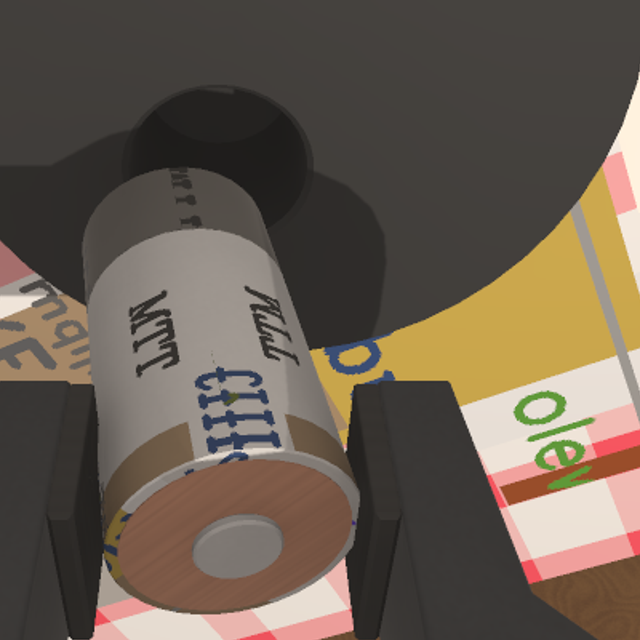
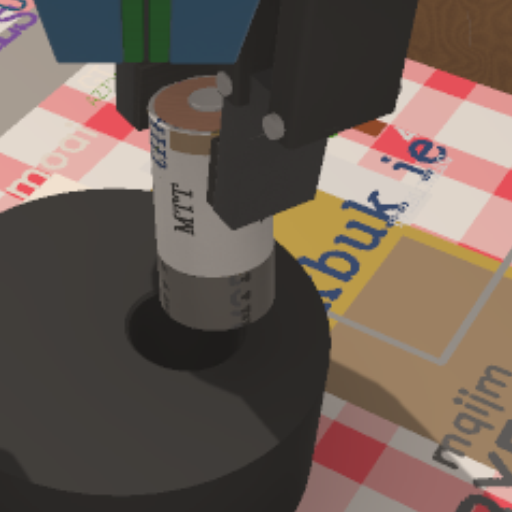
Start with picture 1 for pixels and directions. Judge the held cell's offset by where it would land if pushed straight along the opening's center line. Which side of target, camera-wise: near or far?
Far.

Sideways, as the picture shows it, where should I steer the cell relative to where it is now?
Further right

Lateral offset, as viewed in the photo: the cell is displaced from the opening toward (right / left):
Left

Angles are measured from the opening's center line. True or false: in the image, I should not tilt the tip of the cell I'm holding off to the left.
True

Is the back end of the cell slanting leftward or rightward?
It slants rightward.

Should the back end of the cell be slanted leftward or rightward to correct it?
It should be slanted leftward.
